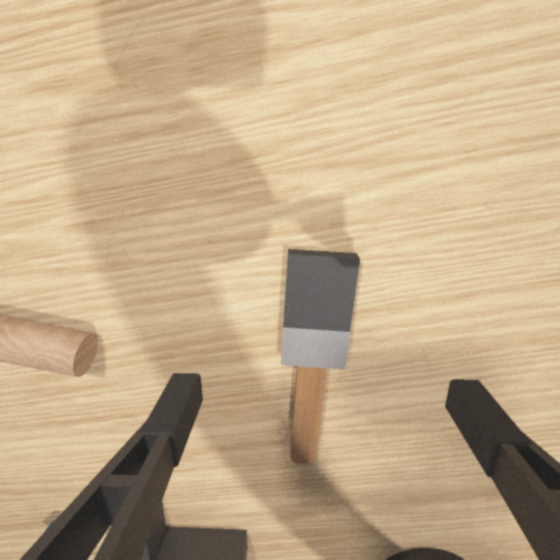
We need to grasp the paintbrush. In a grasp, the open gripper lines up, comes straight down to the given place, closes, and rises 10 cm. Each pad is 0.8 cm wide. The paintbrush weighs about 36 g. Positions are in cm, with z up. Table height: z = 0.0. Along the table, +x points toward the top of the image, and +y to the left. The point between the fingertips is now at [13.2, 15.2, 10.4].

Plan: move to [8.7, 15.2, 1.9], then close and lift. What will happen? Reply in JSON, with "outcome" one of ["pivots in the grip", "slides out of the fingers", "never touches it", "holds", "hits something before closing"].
{"outcome": "never touches it"}

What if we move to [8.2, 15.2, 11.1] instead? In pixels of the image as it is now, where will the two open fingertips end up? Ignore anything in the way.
[207, 520] and [431, 529]

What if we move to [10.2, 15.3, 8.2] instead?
[218, 415] and [408, 420]
